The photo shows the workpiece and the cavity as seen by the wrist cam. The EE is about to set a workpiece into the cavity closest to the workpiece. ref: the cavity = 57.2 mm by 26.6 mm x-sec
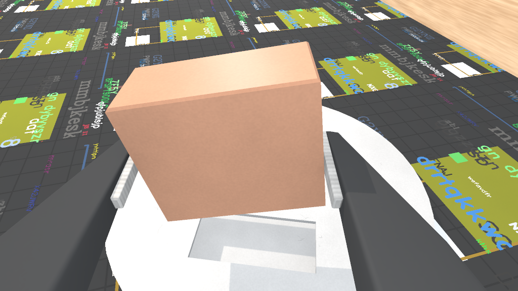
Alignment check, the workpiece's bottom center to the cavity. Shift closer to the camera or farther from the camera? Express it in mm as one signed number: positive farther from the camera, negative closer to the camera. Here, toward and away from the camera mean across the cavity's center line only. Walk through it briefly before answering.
Bottom at [246, 188], cavity at [254, 238]
Gap along the axis ≈ 40.6 mm
Pushed straight in, it lands at [248, 245]
Its miss has a component of 7.1 px closer to the camera
Scale that way ≈ 1.92 px/mm
Offset = 7.1 / 1.92 = 3.7 mm
Final answer: 3.7
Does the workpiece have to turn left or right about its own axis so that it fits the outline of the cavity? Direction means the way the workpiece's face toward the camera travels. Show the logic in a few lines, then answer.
Across its bottom, its midline runs from [177, 196] to [318, 180]
Matched to the cavity, that would run from [179, 189] to [319, 187]
So it's rolled about 8° right
Final answer: Left
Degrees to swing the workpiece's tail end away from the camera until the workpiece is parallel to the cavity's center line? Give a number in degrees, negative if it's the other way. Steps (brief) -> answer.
Bottom at [246, 188]
30 mm back along its center line: [228, 124]
If it were straight, that would be at [243, 125]
The difference has a component of 2.2 px farther from the camera
At about 1.96 px/mm, that's 2.2 / 1.96 = 1.1 mm
Its tail end leans asin(1.1 / 30) = 2° that way, so its bottom points closer to the camera
Final answer: -2
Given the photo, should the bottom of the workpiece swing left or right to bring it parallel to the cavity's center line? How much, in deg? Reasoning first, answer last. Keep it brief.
Bottom at [246, 188]
30 mm back along its center line: [228, 124]
If it were straight, that would be at [243, 125]
The difference has a component of 15.3 px left
At about 3.2 px/mm, that's 15.3 / 3.2 = 4.8 mm
Its tail end leans asin(4.8 / 30) = 9° that way, so its bottom points right
Final answer: 9° left
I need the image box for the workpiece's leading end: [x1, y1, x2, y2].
[170, 159, 323, 220]
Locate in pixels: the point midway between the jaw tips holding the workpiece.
[233, 135]
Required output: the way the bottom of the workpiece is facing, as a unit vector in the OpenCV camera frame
[0.16, 0.76, 0.63]
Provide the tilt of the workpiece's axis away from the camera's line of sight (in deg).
44
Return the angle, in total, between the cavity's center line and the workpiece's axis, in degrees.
9
